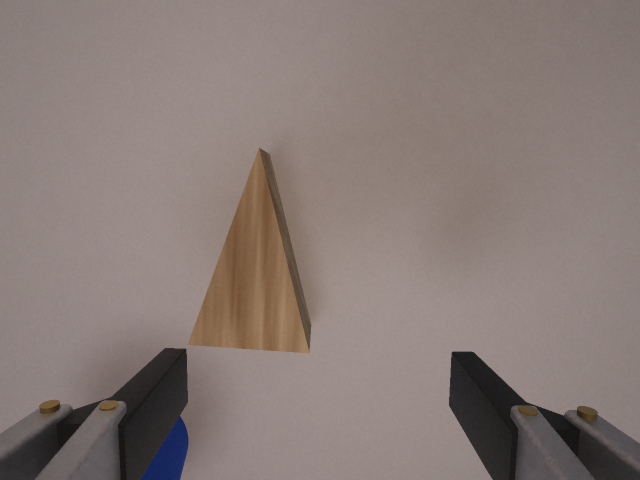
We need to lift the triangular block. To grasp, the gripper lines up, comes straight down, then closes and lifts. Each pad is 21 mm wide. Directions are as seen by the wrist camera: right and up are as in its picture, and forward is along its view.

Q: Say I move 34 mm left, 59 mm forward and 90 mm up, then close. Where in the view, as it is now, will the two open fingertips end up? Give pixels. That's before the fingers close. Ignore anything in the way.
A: (154, 159) and (346, 161)

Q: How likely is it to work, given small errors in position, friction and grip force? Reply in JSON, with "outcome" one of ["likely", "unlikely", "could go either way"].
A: {"outcome": "likely"}
